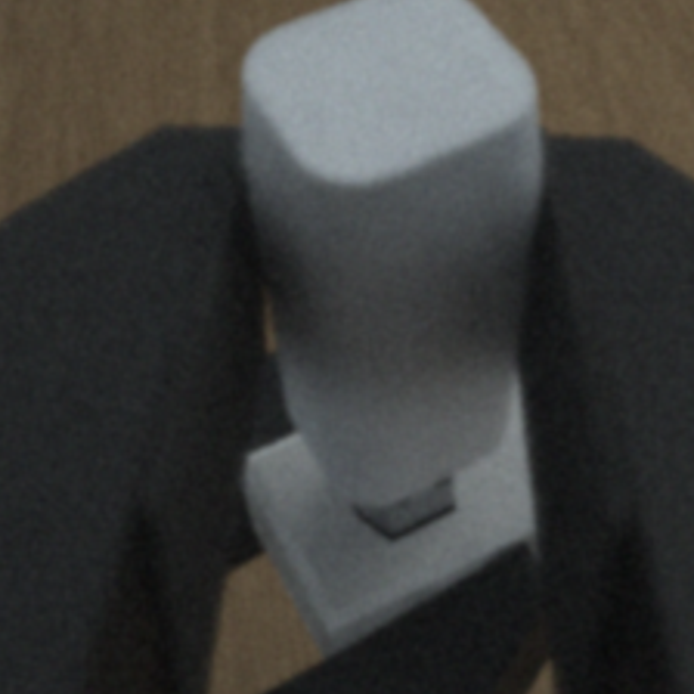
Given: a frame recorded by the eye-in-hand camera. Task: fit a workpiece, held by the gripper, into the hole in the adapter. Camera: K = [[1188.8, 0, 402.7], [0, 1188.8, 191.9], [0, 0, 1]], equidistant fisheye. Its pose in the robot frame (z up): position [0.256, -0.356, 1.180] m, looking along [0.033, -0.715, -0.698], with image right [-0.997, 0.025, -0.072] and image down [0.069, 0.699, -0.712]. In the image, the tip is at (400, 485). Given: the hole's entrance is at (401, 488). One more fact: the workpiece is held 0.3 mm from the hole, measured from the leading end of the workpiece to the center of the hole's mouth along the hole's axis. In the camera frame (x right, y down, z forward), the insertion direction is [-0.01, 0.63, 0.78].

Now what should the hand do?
It's lined up and straight, so guide it straight in.
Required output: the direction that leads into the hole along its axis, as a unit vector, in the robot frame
[0.08, -0.12, -0.99]
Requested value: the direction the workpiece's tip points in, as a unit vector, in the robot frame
[0.06, -0.10, -0.99]
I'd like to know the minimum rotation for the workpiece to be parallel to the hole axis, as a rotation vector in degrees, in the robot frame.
[-2, -1, 0]
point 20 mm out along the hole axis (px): (404, 364)
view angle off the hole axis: 24°
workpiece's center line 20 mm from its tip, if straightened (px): (403, 360)
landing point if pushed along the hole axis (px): (400, 486)
